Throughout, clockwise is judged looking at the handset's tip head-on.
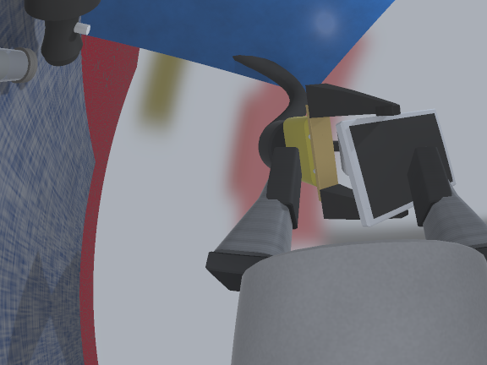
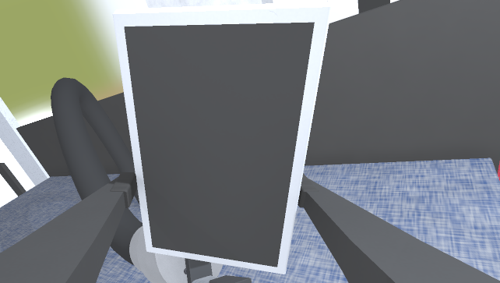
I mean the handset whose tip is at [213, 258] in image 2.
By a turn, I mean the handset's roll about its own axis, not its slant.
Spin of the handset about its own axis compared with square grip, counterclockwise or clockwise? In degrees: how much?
15.8° counterclockwise

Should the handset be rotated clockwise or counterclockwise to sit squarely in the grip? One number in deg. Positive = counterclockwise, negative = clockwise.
-15.8

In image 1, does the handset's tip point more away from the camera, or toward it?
toward
